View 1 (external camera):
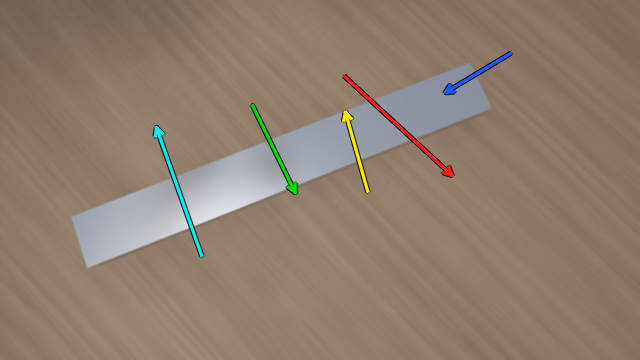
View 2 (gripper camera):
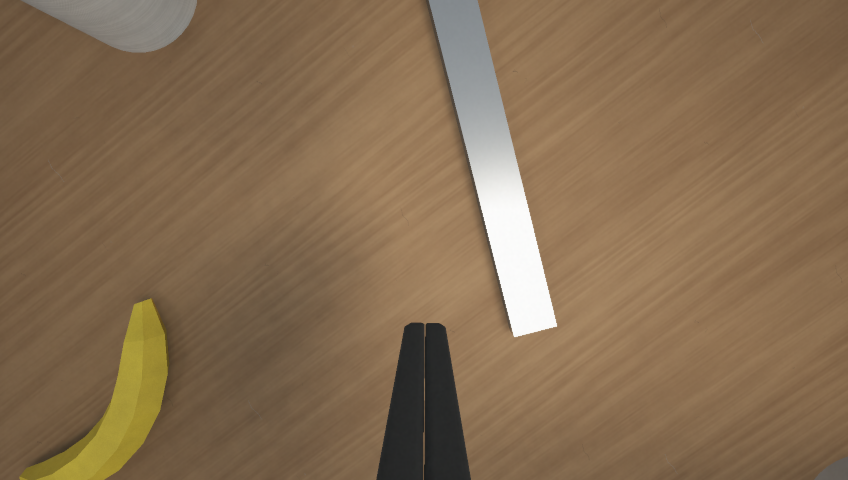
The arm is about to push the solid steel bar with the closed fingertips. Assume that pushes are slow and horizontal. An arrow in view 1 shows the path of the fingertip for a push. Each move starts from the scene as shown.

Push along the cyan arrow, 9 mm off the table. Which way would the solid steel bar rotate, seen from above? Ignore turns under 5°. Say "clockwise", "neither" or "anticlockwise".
clockwise

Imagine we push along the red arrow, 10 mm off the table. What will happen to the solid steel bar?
It slides, and turns clockwise by about 25° (seen from above).
